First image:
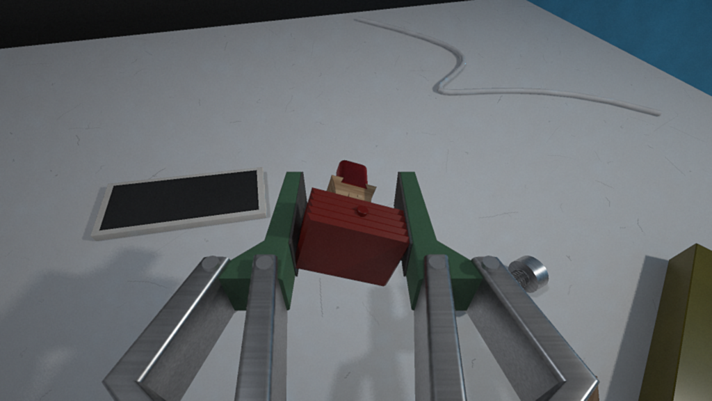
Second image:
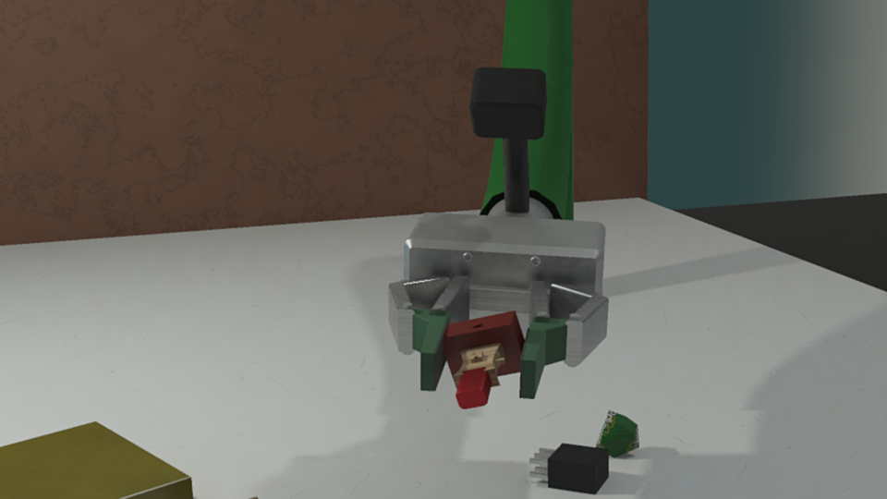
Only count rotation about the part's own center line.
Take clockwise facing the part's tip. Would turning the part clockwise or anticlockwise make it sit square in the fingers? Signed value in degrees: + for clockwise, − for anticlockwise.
+17

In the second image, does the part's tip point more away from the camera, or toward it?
Toward

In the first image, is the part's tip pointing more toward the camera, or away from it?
Away

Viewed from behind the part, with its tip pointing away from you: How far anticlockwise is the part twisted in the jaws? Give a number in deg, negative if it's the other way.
-17
